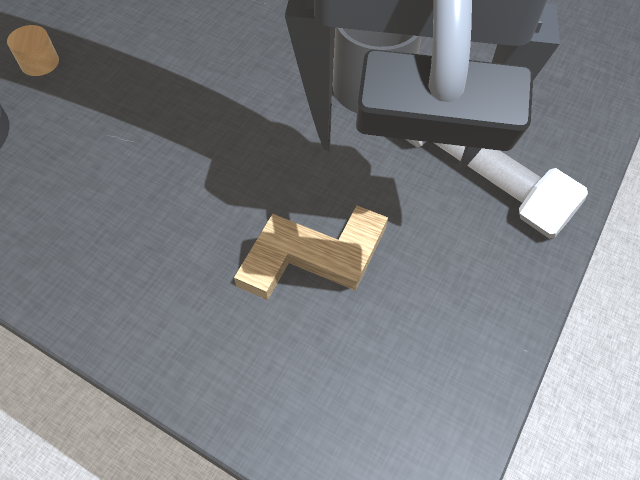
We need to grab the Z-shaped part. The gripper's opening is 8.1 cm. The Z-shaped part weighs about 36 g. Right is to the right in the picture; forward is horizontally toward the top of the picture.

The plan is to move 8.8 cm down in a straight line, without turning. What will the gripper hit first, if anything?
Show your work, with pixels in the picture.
Path of the gripper's tip: (394, 156) to (380, 230)
Height above the table: 11.0 cm to 2.3 cm
Nothing is in the way.
Answer: Nothing
